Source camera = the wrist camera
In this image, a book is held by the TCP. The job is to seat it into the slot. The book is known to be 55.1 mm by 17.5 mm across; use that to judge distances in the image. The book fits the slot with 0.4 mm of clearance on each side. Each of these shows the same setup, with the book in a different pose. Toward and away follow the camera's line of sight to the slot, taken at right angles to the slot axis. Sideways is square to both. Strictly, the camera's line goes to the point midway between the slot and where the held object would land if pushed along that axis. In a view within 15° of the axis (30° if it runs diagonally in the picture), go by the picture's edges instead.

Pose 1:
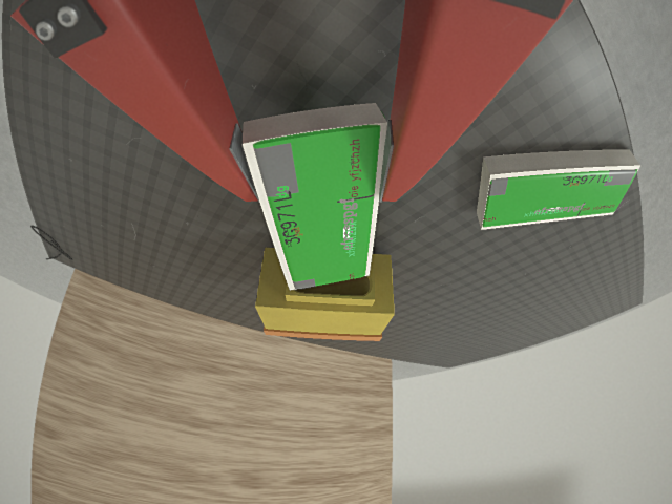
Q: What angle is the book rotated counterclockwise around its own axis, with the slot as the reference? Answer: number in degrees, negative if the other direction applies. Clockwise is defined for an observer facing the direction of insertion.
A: 13

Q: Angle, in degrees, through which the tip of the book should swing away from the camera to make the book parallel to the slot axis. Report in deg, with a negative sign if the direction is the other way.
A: 1

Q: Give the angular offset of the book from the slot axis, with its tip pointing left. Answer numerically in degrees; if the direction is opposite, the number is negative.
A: -5

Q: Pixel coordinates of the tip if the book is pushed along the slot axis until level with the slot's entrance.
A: [327, 280]

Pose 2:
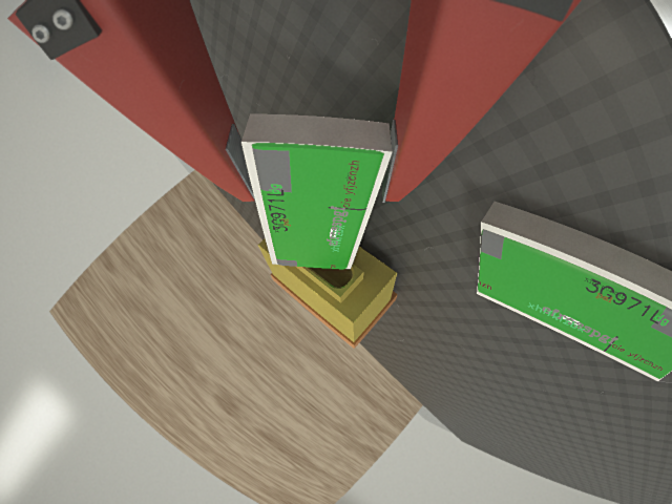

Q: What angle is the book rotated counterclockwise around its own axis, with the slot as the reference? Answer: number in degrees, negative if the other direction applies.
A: 40

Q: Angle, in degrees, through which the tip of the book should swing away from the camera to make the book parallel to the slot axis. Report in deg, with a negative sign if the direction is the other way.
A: -9

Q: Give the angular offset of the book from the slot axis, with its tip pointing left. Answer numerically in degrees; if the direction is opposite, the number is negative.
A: 6

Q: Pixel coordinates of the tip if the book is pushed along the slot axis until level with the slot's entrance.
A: [314, 262]

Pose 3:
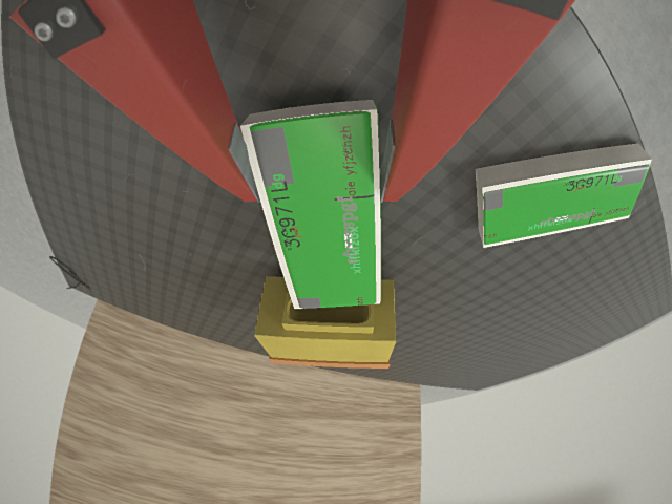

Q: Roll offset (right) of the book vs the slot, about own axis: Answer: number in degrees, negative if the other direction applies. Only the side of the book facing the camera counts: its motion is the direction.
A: 4

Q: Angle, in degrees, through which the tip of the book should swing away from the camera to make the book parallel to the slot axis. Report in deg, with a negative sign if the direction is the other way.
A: 11

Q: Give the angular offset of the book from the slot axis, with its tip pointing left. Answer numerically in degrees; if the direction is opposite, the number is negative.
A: -2

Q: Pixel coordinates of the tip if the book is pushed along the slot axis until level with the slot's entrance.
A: [338, 309]

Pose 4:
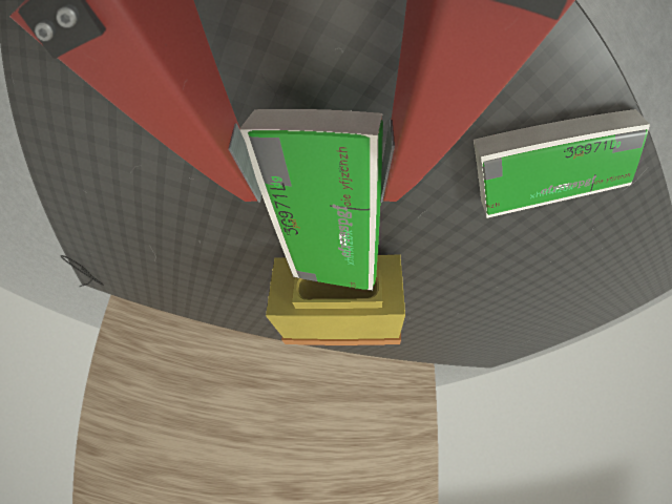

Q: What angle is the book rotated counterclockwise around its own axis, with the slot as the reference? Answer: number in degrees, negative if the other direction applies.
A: -11

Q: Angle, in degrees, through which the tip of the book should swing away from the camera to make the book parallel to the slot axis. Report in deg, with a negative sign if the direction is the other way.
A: 0

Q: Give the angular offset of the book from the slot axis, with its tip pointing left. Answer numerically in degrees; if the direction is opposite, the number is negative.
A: 1

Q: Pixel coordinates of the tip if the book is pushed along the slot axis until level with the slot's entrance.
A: [337, 281]

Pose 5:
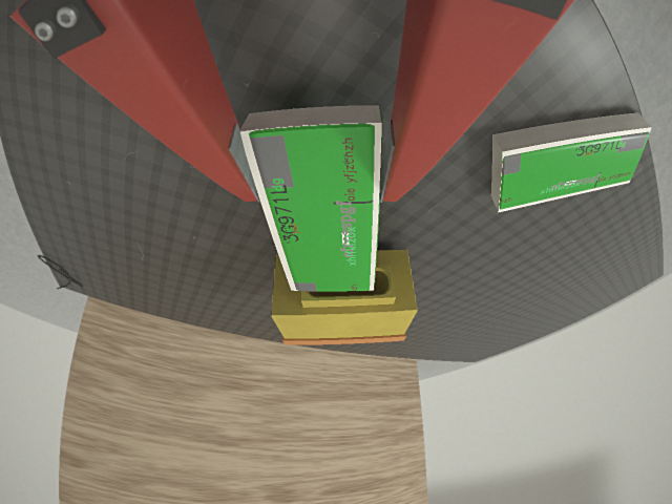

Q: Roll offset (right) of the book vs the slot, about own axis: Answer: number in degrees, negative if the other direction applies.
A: -3

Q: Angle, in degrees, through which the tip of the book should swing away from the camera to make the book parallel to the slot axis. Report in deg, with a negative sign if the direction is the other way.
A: 5

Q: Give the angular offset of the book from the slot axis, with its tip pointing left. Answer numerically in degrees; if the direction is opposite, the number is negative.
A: -2

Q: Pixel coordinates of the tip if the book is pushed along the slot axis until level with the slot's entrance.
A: [333, 282]

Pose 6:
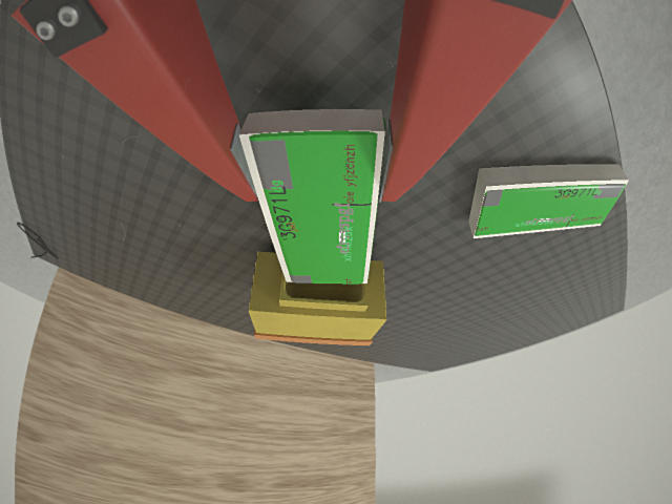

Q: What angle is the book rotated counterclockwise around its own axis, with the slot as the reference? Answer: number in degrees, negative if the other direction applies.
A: -1

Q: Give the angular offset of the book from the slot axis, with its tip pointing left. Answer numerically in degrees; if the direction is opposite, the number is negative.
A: -9

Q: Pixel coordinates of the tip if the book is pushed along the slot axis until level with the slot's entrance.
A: [325, 282]

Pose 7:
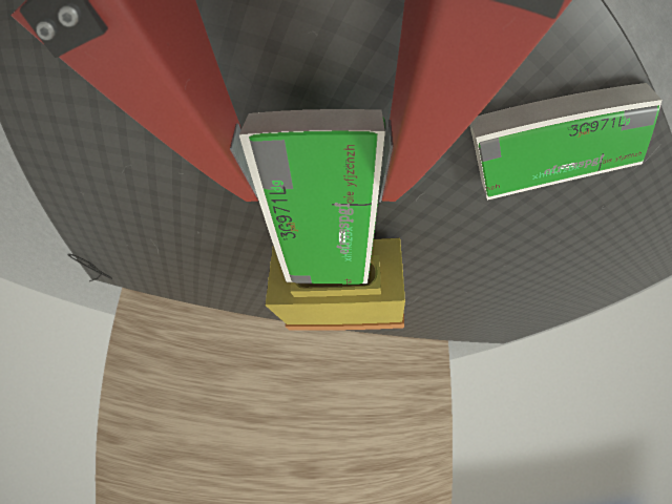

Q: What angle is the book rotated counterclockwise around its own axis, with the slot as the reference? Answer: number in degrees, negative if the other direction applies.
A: 0

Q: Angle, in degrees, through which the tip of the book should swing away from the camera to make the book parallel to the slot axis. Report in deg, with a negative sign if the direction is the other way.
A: 1

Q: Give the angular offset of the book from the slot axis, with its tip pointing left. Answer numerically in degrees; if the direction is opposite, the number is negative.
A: 9

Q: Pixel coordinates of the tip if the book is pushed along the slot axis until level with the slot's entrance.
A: [329, 275]
